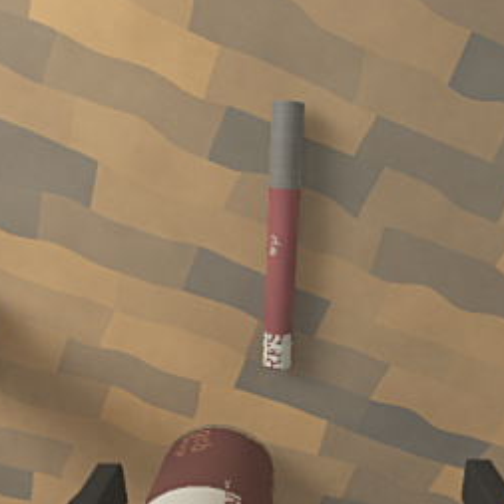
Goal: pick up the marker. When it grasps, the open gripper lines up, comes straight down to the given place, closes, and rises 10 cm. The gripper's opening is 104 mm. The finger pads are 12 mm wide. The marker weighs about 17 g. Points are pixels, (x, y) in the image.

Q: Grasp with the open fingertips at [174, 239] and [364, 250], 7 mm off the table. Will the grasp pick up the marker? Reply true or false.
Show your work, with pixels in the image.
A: Way in: clear.
The fingers overlap it by 9 mm from their tips.
Width at the pads: 15 mm
Once gripped, the pads press on it head-on.
Weight: about 17 g
Center of mass: [282, 245], 0 mm horizontally from the middle of where it's gripped
The pads can hold that.
Answer: true
